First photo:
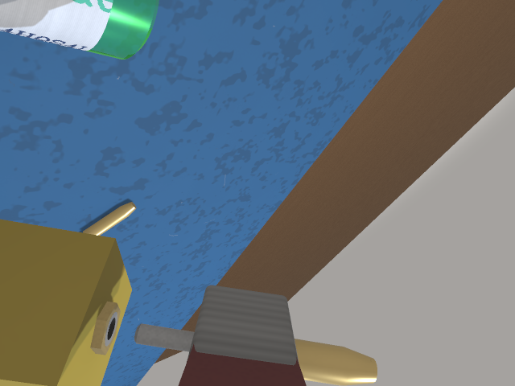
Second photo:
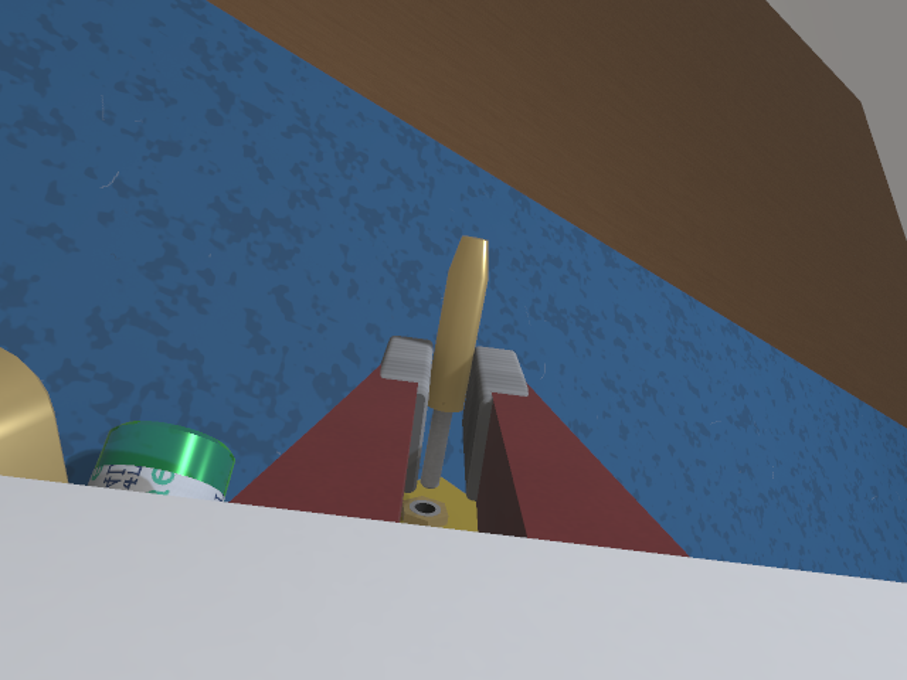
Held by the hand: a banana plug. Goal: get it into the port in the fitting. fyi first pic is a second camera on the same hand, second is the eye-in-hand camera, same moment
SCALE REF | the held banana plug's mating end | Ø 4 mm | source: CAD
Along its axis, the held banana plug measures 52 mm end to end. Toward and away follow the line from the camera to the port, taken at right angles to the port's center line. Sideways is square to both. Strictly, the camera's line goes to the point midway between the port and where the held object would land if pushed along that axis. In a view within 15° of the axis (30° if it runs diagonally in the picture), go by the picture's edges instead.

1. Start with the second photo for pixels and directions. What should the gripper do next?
It's lined up and straight, so push it straight in.
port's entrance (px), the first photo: (111, 328)
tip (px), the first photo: (136, 333)
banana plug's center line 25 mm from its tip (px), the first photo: (252, 351)
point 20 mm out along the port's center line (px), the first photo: (205, 342)
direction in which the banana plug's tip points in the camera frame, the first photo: [-0.98, -0.19, -0.08]
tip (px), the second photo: (429, 485)
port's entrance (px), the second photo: (425, 508)
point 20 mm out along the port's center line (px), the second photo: (439, 420)
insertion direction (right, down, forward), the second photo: [-0.16, 0.96, 0.23]
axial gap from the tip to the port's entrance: 5 mm
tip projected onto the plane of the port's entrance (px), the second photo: (425, 508)
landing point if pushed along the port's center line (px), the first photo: (111, 329)
